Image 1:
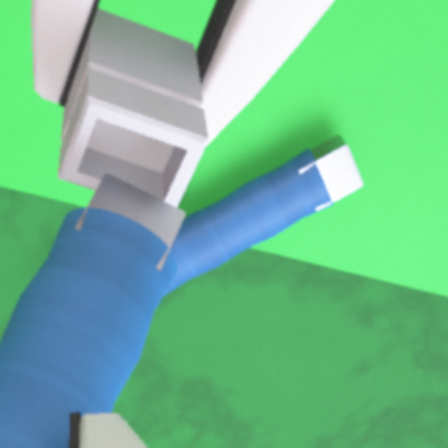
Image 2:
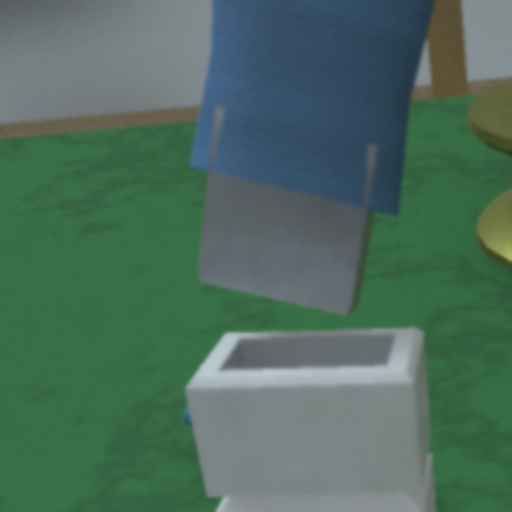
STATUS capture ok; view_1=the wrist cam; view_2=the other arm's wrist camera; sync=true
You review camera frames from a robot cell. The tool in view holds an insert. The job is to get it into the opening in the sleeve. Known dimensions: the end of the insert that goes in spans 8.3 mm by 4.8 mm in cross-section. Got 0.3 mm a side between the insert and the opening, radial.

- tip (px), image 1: [137, 210]
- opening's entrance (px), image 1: [131, 161]
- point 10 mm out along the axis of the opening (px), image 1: [133, 217]
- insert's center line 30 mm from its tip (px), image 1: [21, 445]
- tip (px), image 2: [280, 296]
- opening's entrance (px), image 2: [310, 351]
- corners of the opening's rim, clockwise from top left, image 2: [239, 338], [396, 333], [387, 366], [217, 370]
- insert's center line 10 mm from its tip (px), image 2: [308, 100]
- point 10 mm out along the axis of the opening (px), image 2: [283, 149]
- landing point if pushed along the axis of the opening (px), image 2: [286, 333]
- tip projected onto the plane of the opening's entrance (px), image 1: [137, 199]
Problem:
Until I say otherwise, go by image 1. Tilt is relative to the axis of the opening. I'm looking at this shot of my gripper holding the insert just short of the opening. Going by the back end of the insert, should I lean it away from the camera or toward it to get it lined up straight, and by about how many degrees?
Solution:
Toward the camera, 6°
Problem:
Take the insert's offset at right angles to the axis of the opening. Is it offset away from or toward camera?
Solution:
Away
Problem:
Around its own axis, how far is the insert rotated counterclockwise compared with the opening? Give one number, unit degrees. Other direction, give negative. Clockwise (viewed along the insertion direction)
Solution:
0
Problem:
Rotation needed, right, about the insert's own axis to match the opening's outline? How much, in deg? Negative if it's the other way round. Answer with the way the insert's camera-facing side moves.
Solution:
0
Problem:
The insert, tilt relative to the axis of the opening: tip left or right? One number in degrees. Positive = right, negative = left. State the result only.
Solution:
18
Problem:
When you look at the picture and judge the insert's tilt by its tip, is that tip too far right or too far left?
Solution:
The tip is too far right.
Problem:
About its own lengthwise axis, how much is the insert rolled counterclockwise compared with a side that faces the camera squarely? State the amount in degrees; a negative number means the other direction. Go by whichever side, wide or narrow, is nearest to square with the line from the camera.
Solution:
1
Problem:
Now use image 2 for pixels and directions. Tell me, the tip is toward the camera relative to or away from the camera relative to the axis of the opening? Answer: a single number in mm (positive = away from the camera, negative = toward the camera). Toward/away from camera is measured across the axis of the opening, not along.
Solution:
3.7
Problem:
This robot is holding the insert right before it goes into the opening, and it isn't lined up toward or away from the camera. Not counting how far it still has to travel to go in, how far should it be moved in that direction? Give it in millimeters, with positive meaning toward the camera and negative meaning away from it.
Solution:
+3.7 mm
